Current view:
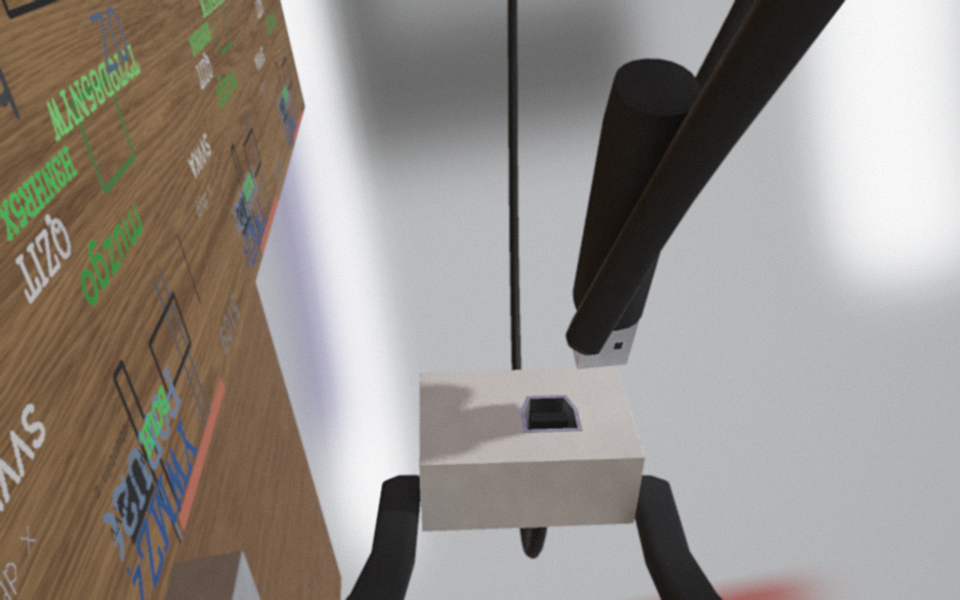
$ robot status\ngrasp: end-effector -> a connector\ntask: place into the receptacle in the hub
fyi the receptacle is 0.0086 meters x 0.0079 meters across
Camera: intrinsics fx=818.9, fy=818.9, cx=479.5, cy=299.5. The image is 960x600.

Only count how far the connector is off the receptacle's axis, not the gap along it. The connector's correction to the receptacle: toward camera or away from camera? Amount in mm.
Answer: Away from camera, 0.6 mm.

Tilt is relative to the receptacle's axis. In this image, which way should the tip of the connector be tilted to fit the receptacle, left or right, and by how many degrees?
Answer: Right, 3 degrees

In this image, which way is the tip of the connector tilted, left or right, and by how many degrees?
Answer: Left, 3 degrees

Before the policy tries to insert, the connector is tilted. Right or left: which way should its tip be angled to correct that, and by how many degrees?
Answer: Right, 3 degrees

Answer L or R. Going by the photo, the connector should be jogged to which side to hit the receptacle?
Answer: L

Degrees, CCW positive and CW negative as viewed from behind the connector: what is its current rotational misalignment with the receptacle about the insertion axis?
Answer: 5°

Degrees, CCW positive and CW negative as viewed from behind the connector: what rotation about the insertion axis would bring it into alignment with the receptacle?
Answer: -5°

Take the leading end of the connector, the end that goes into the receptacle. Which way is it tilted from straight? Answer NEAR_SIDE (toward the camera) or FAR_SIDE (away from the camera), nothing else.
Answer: FAR_SIDE

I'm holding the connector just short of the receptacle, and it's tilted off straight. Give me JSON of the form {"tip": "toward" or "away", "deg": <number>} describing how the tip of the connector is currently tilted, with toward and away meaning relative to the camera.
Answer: {"tip": "away", "deg": 17}
